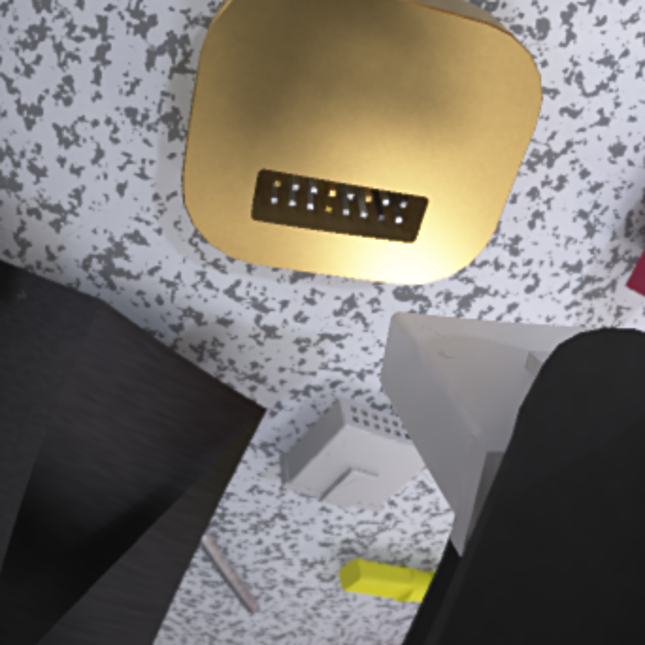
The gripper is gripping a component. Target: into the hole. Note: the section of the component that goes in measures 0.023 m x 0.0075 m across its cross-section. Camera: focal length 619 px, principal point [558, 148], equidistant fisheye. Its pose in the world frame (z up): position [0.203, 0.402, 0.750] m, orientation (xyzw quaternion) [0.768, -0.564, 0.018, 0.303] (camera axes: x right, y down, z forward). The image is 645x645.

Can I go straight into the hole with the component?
No. Tilt the component's back end 10° to the left and 17° away from the viewer, pivoting on its leading end. Move the component 12.3 mm to the left and 2.4 mm toward the viewer. Then guide it straight in.
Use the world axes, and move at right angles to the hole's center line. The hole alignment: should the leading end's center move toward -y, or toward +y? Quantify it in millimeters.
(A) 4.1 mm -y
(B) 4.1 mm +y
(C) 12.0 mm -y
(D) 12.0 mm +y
D
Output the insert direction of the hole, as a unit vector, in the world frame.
[0.00, 0.00, -1.00]
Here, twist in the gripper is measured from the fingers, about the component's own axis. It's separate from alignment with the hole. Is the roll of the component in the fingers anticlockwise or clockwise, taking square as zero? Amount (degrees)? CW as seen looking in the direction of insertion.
0°
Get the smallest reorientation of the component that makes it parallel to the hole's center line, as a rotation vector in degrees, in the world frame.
[-1, -20, 0]
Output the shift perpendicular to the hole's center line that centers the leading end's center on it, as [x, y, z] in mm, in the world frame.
[-3.5, 12.0, 0.0]
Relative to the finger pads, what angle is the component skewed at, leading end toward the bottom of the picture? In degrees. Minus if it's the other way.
20
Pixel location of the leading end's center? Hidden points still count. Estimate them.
[497, 355]
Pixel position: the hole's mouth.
[340, 208]
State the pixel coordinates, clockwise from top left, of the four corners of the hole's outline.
[258, 167], [430, 197], [415, 244], [249, 219]
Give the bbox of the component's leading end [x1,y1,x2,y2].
[377, 309, 602, 390]
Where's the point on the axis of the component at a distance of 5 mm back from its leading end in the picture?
[519, 377]
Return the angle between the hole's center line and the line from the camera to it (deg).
32°
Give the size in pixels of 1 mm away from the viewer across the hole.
6.5
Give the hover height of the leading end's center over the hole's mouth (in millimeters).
29.7 mm
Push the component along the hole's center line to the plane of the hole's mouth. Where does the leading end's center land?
[432, 200]
